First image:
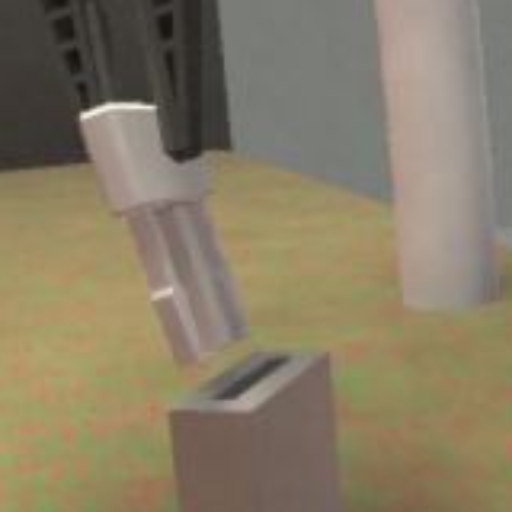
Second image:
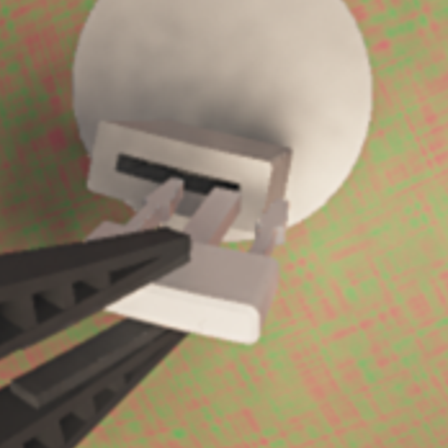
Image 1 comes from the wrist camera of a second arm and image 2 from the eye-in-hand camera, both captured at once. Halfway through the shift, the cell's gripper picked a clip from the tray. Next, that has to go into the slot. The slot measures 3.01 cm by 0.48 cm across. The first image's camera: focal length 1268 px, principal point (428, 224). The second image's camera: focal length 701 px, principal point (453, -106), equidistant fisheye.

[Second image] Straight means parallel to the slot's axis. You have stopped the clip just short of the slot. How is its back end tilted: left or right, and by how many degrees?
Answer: Left, 6°
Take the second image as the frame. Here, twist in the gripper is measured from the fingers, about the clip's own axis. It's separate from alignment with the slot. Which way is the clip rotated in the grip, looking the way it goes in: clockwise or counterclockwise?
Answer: clockwise
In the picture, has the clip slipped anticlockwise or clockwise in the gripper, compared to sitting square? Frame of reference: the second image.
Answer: clockwise
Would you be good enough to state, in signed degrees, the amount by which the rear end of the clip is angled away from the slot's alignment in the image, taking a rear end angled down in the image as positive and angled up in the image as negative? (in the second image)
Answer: +16°
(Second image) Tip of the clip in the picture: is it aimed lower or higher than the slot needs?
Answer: higher
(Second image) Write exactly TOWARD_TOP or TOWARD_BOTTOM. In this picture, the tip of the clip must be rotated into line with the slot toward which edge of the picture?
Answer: TOWARD_BOTTOM
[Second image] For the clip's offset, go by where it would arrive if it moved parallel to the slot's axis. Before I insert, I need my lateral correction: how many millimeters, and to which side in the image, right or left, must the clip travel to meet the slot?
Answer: 13.7 mm, left
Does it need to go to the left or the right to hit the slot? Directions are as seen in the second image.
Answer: left
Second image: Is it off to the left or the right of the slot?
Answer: right
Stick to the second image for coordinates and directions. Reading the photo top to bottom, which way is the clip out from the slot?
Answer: Toward the bottom
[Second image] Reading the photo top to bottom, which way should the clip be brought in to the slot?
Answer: Toward the top
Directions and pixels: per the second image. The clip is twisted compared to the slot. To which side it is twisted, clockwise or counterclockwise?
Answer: Counterclockwise
